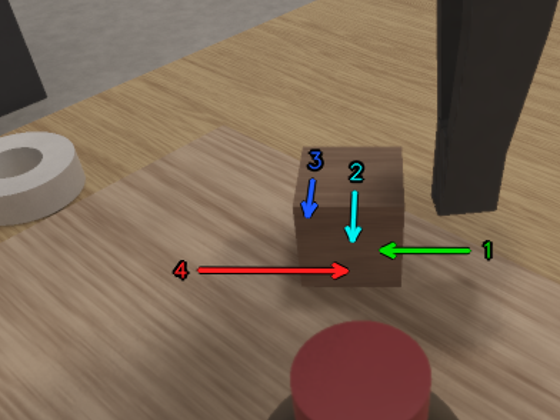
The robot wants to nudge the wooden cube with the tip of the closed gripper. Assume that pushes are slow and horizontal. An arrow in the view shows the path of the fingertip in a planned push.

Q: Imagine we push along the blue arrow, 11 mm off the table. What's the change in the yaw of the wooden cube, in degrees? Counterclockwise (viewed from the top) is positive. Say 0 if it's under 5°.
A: 20

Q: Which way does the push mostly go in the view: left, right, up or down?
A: down

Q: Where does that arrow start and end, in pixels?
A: From [312, 180] to [307, 215]
